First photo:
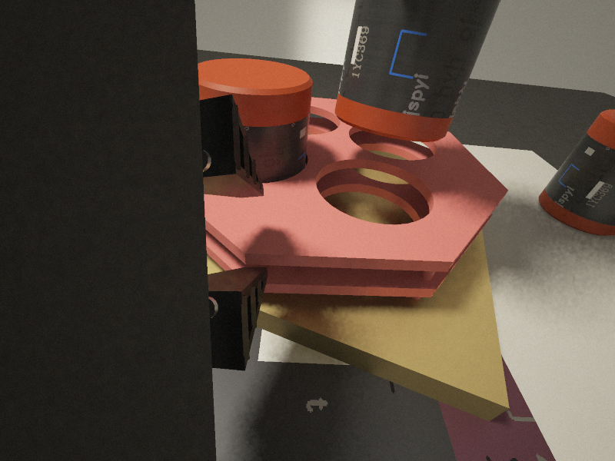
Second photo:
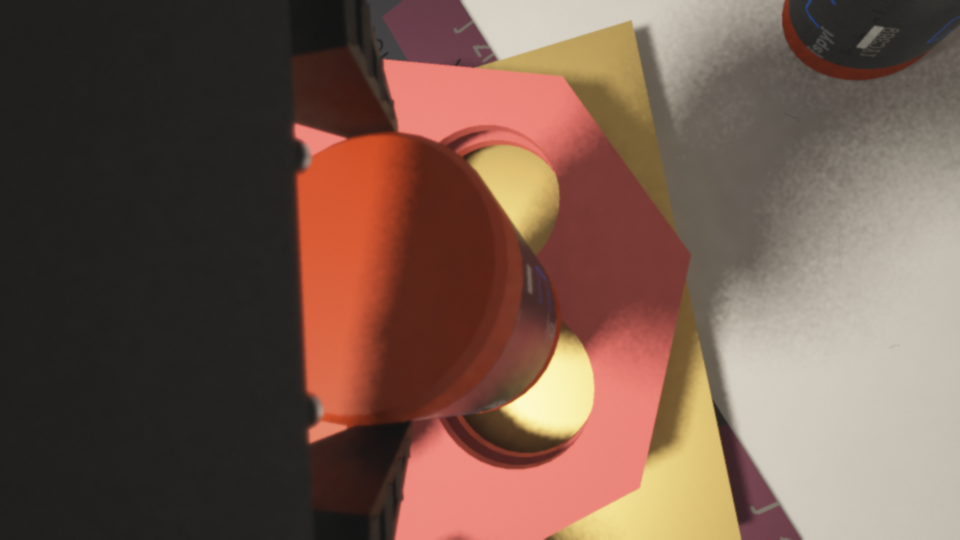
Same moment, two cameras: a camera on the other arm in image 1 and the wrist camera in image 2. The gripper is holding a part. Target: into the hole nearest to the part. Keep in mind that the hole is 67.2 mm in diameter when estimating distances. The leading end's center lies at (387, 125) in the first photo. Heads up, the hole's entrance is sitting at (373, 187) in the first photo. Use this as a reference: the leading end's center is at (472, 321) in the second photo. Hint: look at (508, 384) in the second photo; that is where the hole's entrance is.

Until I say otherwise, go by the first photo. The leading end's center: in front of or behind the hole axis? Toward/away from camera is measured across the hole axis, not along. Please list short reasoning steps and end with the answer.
The first photo: leading end at (387, 125), hole at (373, 187)
The second photo: leading end at (472, 321), hole at (508, 384)
Let g be the gap along the axis, d the offset away from the first photo's camera, and s the offset to the right in the first photo
s ≈ -1.9 mm
In the first photo it looks 36.2 mm out along the axis: 0.87 g + 0.5 d = 36.2
In the second photo it looks -25.5 mm across the axis (down is positive): -0.95 d + 0.32 s = -25.5
Solving: g = 26.6 mm, d = 26.2 mm
So: Behind

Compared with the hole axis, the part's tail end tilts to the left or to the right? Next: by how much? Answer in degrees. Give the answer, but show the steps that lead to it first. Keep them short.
Leading end at (387, 125)
50 mm back along its center line: (418, 20)
If it were straight, that would be at (416, 19)
The difference has a component of 1.5 px to the right
At about 2.14 px/mm, that's 1.5 / 2.14 = 0.7 mm
Its tail end leans asin(0.7 / 50) = 1° that way, so its leading end points to the left
So: Right, 1 deg

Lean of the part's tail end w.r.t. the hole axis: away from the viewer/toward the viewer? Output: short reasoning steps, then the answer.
If it were straight, the part would be seen about 71° from end-on
It's seen about 80° from end-on
Its tail end leans 80 - 71 = 9° away from the viewer, so its leading end points toward the viewer
So: Away

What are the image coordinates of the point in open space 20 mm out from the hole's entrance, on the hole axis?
(383, 154)

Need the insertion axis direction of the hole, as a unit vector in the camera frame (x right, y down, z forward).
[-0.09, 0.75, 0.65]

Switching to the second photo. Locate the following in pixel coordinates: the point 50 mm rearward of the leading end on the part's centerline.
(417, 295)

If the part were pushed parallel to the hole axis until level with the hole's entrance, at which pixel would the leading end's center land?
(491, 321)

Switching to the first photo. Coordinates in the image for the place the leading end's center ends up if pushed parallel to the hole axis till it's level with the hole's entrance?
(376, 166)

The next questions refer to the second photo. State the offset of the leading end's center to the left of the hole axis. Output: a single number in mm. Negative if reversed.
7.4
